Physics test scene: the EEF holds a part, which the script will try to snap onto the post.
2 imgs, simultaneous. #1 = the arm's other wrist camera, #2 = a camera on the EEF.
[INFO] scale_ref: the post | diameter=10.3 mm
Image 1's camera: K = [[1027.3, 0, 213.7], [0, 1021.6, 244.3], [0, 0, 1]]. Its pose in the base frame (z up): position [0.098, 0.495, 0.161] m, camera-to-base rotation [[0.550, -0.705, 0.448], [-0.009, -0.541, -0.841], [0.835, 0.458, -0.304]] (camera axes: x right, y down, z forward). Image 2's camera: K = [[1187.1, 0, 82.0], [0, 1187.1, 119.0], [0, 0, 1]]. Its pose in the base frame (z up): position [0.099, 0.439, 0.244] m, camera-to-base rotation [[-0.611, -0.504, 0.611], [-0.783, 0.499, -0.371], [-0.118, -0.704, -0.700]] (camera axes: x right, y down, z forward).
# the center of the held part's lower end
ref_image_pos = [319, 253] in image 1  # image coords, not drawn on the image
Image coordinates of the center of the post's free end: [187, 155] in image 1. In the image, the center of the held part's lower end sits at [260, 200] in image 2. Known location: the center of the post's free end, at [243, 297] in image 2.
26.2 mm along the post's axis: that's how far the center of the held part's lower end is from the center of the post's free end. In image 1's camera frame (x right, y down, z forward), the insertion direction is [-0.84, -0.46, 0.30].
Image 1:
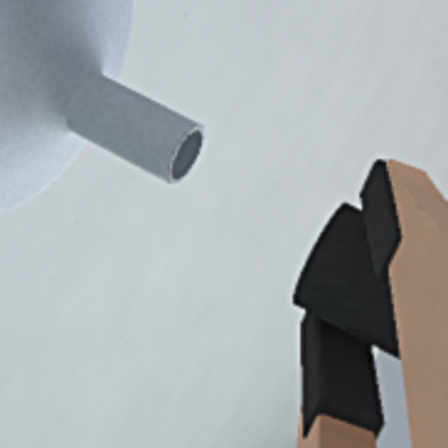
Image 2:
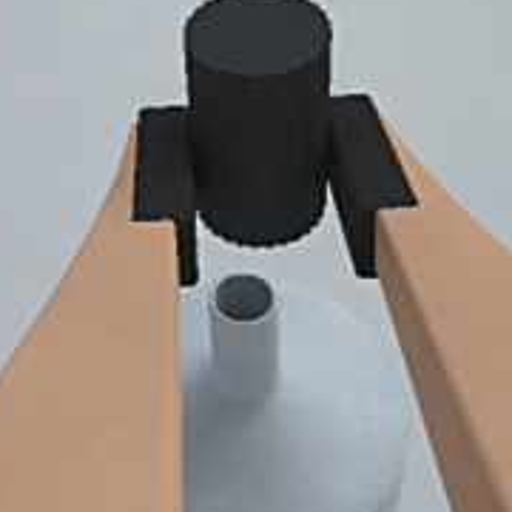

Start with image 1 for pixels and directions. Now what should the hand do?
Tilt the part's rear end 4° nearer to the camera, pivoting on its leading end. Move the part 4 mm toward the top of the picture and 4 mm further from the camera. Then push it straight on.
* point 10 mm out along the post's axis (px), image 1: [242, 183]
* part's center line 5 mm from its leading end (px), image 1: [351, 269]
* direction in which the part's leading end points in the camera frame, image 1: [-0.86, -0.45, 0.24]
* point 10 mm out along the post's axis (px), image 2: [241, 253]
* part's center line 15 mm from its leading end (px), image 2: [258, 110]
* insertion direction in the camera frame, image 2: [0.12, 0.70, 0.70]
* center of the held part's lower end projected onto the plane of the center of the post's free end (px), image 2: [262, 322]
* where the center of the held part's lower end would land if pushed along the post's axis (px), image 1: [168, 173]
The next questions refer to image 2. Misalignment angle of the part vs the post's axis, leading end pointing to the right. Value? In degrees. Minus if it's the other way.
0
